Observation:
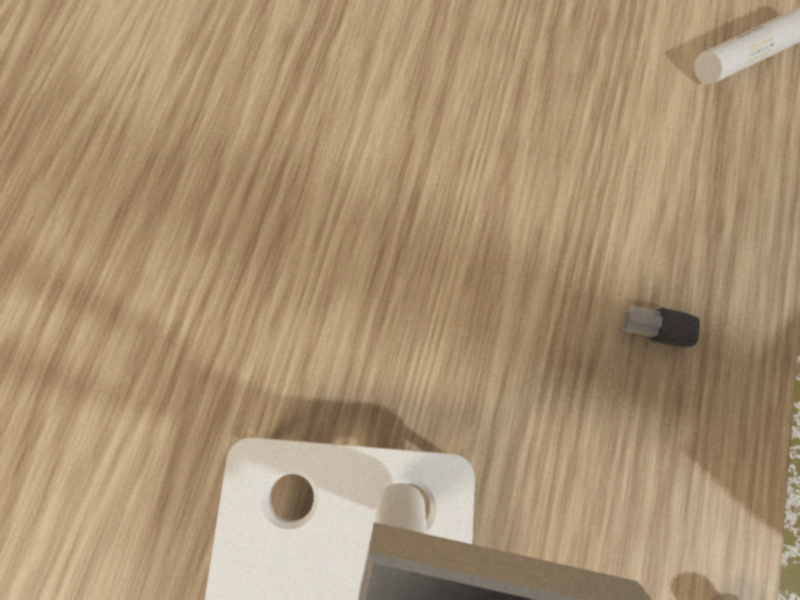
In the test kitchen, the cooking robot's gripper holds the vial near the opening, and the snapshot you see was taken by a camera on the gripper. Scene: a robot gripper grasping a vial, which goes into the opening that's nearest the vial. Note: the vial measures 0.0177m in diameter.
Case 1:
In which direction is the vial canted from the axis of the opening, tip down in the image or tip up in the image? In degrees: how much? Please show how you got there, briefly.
Tip at [400, 505]
10 mm back along its center line: [400, 517]
If it were straight, that would be at [401, 510]
The difference has a component of 7.4 px down in the image
At about 3.05 px/mm, that's 7.4 / 3.05 = 2.4 mm
Its back end leans asin(2.4 / 10) = 14° that way, so its tip points up in the image
So: Up, 14°
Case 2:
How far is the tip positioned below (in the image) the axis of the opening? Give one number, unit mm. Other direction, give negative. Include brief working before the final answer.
Tip at [400, 505], opening at [408, 508]
Gap along the axis ≈ 10.2 mm
Pushed straight in, it lands at [400, 500]
Its miss has a component of 7.9 px up in the image
Scale that way ≈ 2.73 px/mm
Offset = 7.9 / 2.73 = 2.9 mm
So: -2.9
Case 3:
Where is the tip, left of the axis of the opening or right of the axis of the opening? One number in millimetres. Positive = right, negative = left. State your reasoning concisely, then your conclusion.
Tip at [400, 505], opening at [408, 508]
Gap along the axis ≈ 10.2 mm
Pushed straight in, it lands at [400, 500]
Its miss has a component of 7.8 px left
Scale that way ≈ 2.55 px/mm
Offset = 7.8 / 2.55 = 3.1 mm
So: -3.1
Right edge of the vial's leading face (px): [422, 505]
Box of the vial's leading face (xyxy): [379, 484, 422, 526]
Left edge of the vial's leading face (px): [379, 505]
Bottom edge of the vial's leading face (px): [401, 526]
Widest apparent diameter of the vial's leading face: 43 px
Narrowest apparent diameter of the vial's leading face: 42 px
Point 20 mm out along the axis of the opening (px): [410, 518]
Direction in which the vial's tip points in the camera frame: [0.02, -0.01, 1.00]
